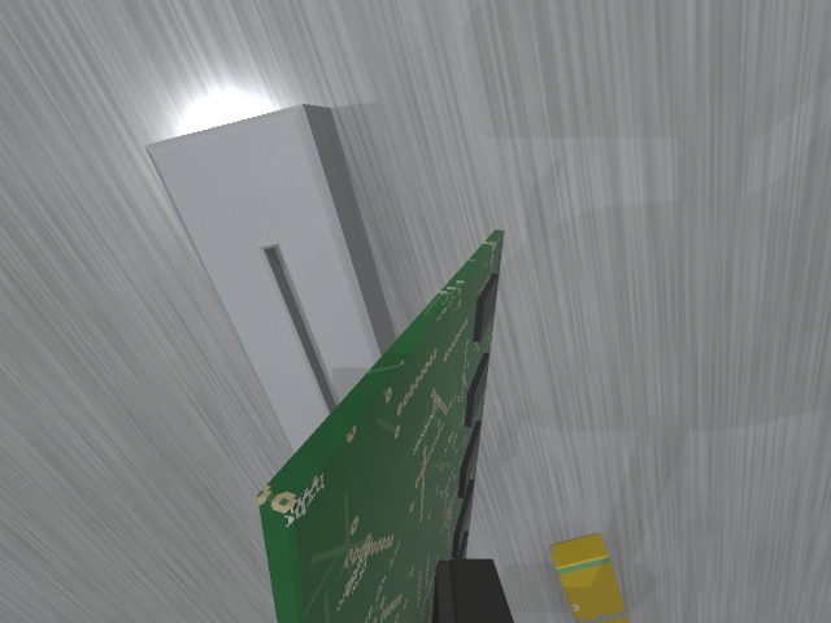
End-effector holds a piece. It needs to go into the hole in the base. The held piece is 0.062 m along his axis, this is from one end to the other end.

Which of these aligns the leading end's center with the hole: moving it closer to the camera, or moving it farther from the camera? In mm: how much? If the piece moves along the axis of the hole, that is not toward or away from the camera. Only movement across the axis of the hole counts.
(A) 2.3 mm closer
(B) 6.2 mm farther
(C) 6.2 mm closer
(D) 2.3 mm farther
B

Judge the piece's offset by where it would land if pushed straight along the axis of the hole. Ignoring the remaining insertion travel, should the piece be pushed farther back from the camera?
Yes.

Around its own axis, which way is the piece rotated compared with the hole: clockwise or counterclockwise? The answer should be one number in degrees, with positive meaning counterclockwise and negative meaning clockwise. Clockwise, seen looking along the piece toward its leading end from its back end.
-14

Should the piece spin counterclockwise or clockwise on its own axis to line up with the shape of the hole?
Counterclockwise

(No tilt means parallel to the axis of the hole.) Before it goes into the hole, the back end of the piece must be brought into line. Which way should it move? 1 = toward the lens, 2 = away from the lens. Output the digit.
2

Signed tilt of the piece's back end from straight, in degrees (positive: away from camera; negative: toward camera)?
-3°

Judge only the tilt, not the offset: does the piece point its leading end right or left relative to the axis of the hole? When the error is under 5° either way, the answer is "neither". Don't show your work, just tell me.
Right

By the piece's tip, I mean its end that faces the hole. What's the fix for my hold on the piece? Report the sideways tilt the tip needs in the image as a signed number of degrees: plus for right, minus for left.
-20°
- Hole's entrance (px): [341, 430]
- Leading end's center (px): [475, 444]
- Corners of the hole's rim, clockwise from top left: [264, 255], [278, 252], [393, 547], [383, 548]
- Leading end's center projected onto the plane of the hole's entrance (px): [469, 412]
